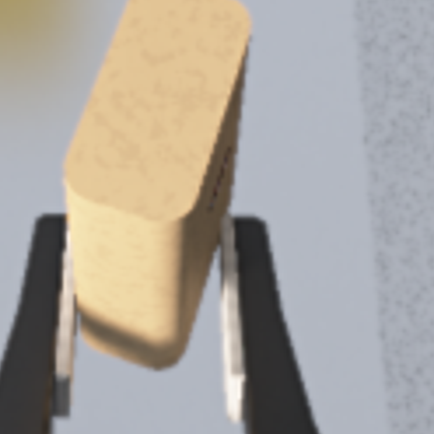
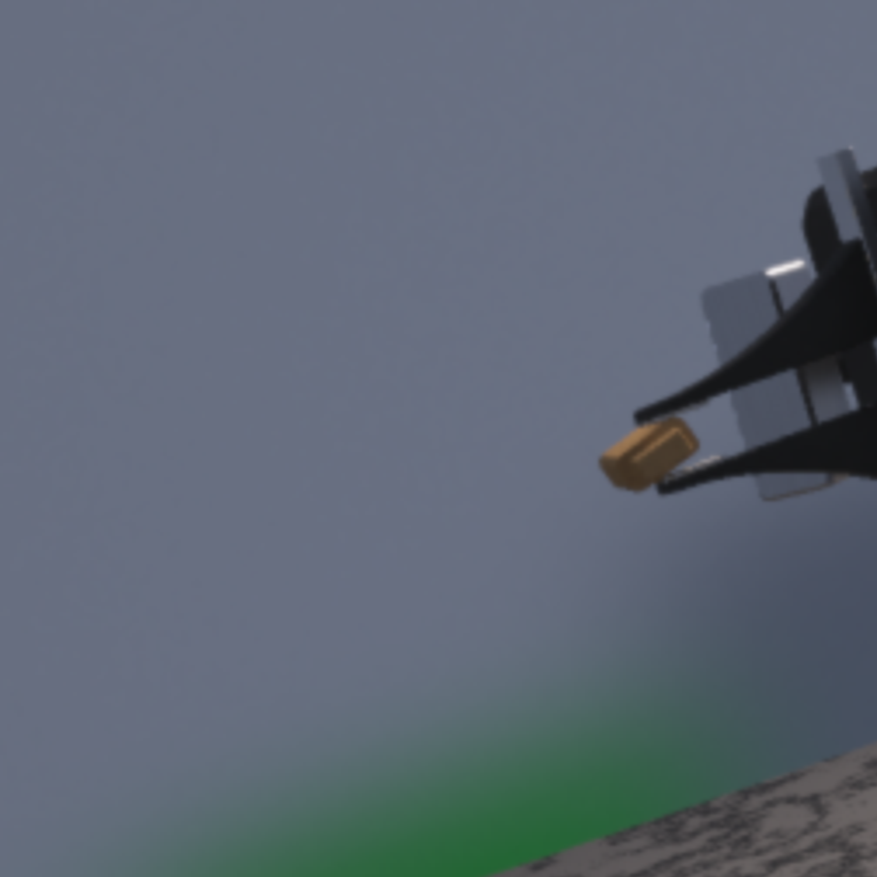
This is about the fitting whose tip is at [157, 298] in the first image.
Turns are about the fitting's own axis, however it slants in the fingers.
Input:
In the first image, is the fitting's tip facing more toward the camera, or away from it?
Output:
Away
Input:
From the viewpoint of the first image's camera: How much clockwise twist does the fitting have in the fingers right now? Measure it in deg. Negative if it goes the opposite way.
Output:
18
